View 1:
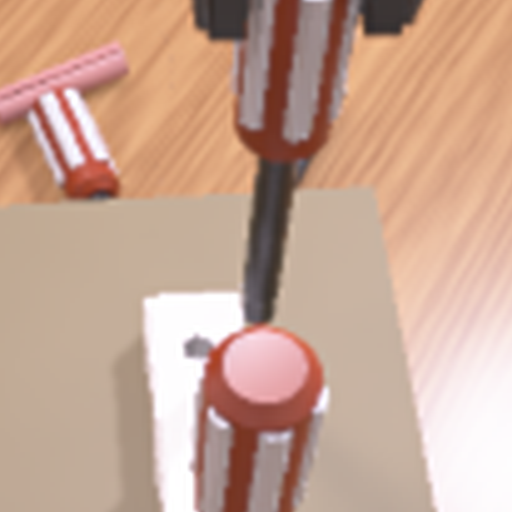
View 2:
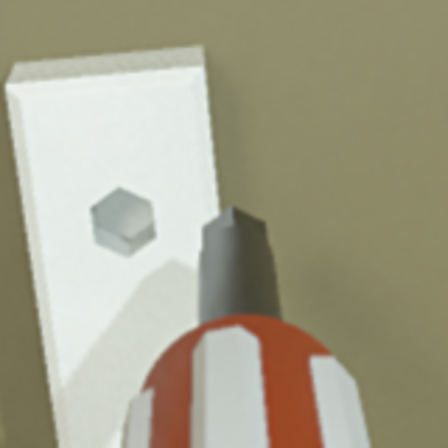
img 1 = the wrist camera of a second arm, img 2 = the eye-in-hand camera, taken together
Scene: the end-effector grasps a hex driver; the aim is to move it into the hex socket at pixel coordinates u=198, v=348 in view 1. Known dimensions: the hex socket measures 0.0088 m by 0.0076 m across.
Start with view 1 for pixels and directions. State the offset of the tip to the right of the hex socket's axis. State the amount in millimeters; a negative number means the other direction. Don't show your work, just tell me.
13.0

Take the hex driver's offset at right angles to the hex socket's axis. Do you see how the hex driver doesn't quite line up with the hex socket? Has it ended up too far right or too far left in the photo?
It's ended up too far right.

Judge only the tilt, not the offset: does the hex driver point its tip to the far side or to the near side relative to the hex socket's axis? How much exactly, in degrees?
0 deg

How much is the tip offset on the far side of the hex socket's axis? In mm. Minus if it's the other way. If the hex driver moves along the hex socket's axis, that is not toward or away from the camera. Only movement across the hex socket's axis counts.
2.3

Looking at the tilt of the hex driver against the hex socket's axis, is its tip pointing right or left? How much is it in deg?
0 deg

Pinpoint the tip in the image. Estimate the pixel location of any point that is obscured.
(257, 313)

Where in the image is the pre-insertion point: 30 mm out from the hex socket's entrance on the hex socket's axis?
(203, 273)

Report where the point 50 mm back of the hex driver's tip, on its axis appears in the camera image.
(276, 171)

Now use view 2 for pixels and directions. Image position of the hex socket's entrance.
(123, 222)

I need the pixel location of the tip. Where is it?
(234, 242)

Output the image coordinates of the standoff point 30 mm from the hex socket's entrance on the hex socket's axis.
(114, 289)

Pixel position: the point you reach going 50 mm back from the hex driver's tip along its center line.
(243, 375)

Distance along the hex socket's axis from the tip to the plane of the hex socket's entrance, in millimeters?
13.5 mm

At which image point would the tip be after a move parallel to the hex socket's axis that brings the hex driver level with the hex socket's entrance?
(232, 214)

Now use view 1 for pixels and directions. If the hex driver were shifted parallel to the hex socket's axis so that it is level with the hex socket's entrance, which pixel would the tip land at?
(252, 345)

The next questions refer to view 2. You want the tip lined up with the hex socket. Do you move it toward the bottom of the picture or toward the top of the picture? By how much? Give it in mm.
down, 0.9 mm
